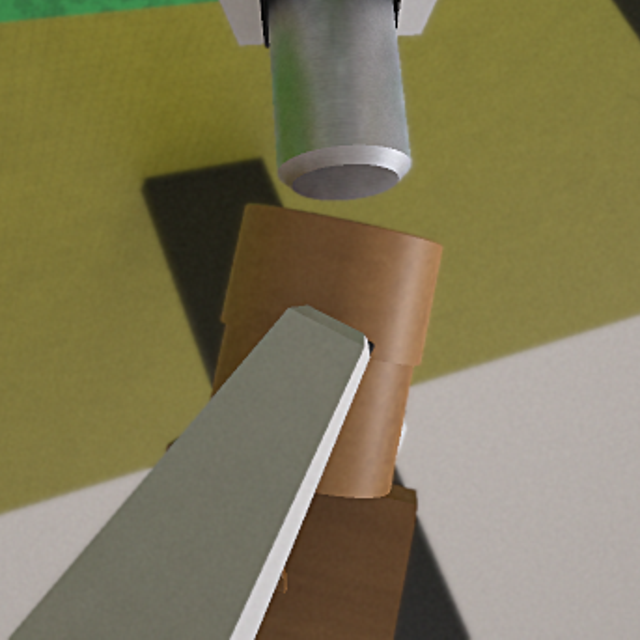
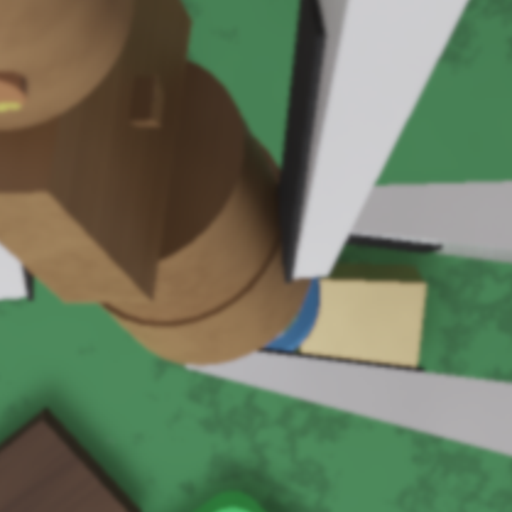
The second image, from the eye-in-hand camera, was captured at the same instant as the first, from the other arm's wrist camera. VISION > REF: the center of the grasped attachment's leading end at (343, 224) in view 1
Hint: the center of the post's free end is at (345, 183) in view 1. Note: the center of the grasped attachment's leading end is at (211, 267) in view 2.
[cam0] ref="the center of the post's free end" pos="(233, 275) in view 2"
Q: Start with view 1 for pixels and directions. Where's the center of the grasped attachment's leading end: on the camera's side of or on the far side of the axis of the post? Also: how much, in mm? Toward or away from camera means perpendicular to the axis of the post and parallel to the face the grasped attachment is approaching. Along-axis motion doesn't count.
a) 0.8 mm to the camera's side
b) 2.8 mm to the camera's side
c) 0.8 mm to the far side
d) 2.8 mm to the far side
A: d

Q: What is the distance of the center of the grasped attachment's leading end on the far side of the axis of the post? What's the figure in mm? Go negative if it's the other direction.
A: 2.8

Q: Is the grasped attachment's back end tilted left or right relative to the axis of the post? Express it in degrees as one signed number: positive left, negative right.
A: 16.4

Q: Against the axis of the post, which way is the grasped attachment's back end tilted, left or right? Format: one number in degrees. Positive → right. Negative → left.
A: -16.4

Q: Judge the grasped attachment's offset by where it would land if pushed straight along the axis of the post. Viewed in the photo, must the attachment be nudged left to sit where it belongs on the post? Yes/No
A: No

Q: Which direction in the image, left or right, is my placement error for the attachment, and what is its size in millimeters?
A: Left, 0.7 mm

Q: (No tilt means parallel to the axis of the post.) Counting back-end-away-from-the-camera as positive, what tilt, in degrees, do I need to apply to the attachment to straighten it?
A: -13.7 degrees
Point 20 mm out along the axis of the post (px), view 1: (357, 321)
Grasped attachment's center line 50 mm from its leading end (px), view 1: (271, 578)
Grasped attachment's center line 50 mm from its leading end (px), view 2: (80, 97)
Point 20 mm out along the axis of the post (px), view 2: (224, 266)
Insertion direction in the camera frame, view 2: [0.18, -0.05, 0.98]
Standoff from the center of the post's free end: 5.3 mm
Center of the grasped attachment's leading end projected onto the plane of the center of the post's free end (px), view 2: (214, 269)
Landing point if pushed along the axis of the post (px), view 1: (340, 189)

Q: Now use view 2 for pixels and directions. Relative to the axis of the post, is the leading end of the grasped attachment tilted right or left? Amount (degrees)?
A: Right, 11.9°

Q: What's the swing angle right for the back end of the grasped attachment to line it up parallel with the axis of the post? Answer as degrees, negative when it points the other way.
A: 11.9
